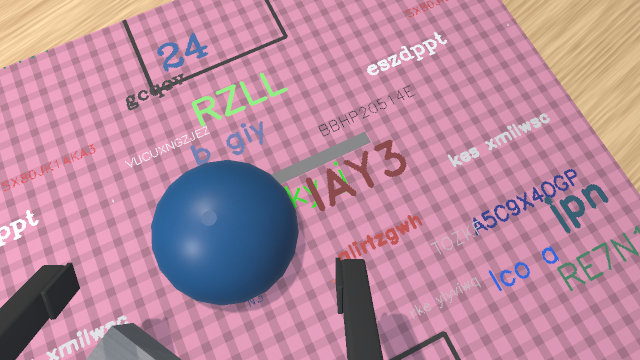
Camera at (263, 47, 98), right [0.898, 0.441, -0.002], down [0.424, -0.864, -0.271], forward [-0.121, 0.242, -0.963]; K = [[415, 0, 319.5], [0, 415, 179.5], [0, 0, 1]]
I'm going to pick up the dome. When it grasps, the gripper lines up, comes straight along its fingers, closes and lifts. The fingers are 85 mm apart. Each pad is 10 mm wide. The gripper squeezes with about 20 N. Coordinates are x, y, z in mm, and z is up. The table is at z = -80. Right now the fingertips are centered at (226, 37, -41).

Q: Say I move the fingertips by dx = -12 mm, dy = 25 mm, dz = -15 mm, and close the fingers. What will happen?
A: It slips out of the fingers as they lift.
